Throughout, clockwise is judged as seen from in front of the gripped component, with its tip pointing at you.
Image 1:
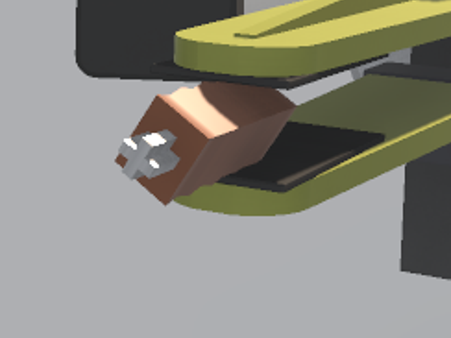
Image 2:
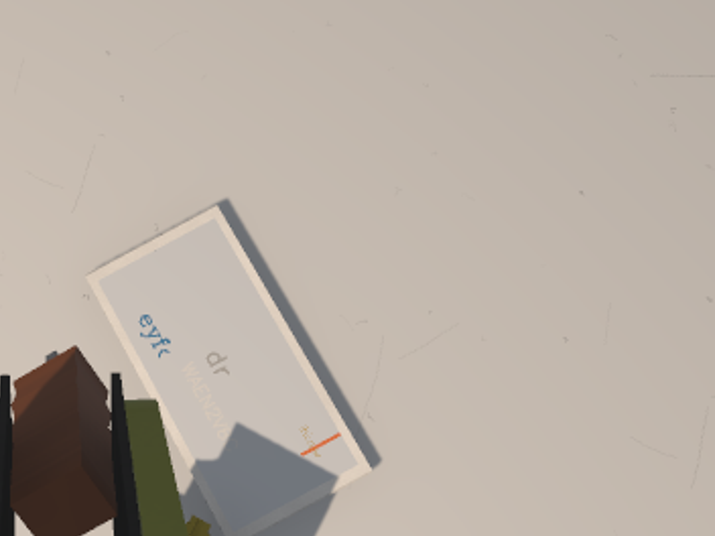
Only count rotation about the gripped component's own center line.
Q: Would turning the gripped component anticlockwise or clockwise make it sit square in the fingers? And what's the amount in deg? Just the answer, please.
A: 32° anticlockwise
